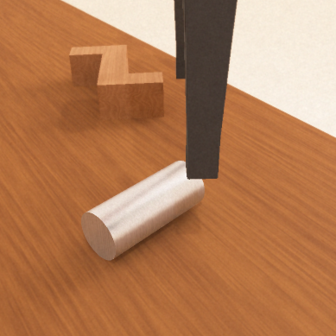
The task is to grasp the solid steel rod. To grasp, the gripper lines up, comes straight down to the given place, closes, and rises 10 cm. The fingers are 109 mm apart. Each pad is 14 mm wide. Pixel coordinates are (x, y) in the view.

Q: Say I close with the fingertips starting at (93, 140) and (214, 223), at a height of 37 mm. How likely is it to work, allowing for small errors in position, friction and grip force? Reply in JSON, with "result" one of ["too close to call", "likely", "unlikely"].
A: {"result": "unlikely"}
